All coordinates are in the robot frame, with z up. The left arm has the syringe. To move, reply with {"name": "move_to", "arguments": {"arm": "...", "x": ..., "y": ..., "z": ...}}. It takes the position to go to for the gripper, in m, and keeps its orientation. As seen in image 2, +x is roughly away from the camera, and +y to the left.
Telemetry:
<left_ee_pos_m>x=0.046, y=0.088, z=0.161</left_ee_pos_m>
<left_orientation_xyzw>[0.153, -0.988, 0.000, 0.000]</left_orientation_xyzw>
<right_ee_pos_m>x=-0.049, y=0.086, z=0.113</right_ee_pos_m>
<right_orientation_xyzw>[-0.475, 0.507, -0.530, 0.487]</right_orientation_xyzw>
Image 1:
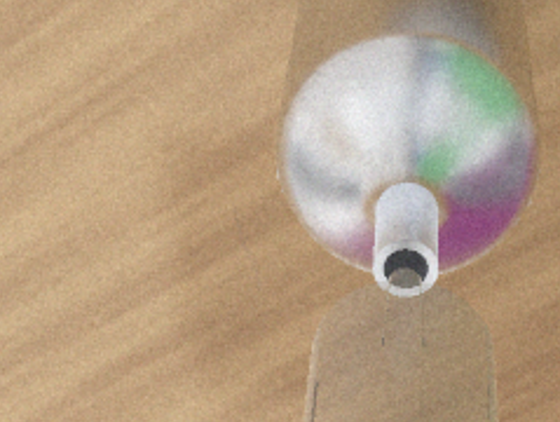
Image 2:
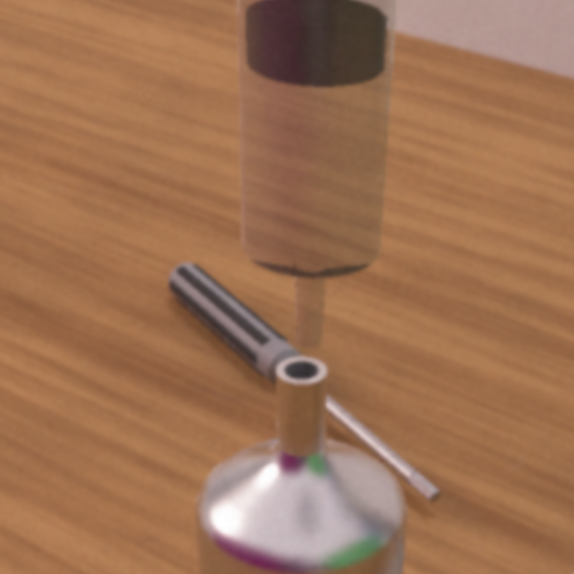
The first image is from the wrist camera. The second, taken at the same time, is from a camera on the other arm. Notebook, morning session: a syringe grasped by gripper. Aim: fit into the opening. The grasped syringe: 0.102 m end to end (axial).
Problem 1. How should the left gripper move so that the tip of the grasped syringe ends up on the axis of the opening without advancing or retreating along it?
{"name": "move_to", "arguments": {"arm": "left", "x": 0.046, "y": 0.089, "z": 0.161}}
